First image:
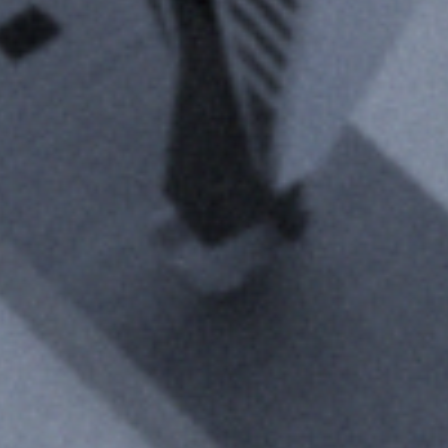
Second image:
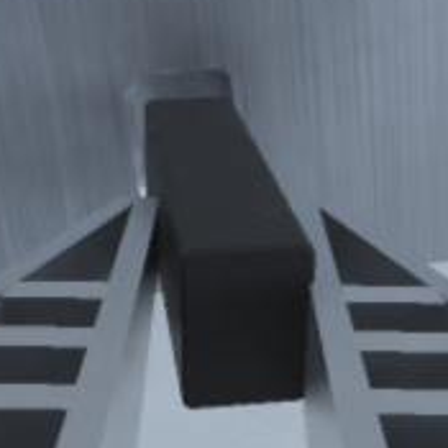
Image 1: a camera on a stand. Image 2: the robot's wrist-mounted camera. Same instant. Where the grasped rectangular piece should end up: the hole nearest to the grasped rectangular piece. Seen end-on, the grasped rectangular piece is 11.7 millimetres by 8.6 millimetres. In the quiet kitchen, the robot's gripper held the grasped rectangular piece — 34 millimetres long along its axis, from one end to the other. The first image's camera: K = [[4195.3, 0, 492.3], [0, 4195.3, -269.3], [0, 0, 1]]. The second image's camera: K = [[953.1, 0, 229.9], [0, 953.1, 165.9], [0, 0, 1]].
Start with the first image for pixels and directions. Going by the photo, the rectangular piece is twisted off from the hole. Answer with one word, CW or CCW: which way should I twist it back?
CCW
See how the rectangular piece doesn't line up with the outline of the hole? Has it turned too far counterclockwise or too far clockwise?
clockwise
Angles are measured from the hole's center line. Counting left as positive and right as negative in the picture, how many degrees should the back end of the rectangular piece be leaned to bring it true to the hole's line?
5°
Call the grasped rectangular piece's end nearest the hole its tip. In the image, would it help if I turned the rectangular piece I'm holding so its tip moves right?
Yes
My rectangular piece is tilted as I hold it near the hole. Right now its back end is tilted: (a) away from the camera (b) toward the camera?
b
